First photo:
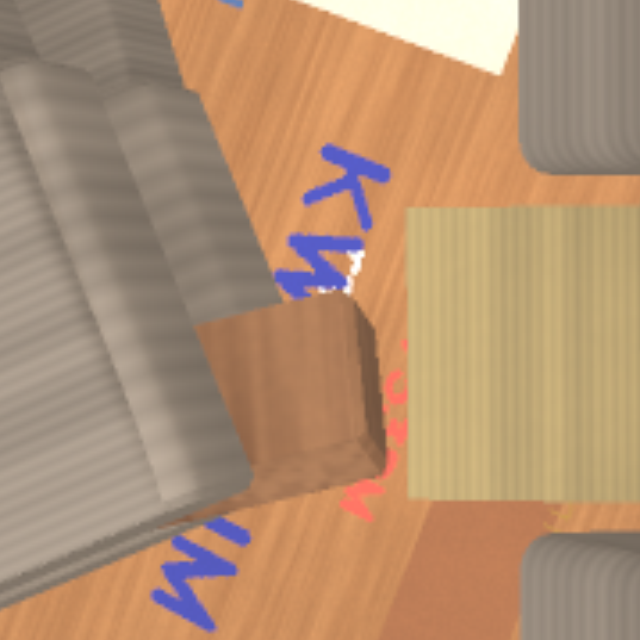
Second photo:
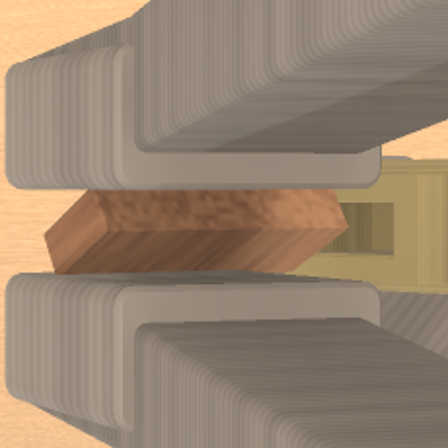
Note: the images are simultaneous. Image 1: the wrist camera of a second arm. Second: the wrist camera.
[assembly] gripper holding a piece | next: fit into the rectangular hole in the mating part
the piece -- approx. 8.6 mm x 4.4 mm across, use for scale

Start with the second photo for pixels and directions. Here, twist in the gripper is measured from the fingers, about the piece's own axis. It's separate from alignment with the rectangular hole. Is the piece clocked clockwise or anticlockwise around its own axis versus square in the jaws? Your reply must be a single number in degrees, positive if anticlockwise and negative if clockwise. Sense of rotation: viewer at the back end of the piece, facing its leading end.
29.4

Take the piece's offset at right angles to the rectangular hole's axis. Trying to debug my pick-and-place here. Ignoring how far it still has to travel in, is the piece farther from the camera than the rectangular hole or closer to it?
Farther

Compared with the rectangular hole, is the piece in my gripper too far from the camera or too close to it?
It's too far from the camera.

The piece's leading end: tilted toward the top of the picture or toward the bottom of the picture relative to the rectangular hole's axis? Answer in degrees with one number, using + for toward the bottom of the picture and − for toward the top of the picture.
0.6

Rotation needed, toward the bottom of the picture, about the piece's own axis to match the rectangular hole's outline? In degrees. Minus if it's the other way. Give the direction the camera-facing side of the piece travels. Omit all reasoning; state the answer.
29.4

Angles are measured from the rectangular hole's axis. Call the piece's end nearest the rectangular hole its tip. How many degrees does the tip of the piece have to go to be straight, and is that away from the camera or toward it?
13.6°, away from the camera

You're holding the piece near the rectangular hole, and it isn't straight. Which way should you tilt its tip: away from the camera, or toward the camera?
away
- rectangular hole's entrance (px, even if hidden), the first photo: (429, 350)
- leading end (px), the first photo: (371, 379)
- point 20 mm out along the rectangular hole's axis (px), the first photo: (50, 349)
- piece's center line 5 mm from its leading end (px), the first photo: (277, 402)
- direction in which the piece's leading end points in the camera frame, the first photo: [0.94, -0.24, -0.25]
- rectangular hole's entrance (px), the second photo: (348, 228)
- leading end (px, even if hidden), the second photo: (315, 229)
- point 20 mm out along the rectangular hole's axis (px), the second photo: (209, 232)
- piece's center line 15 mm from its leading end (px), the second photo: (181, 230)
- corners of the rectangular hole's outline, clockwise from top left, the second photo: (307, 202), (391, 203), (391, 255), (307, 252)
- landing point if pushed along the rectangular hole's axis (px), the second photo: (334, 228)
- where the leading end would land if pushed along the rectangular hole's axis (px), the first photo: (429, 380)
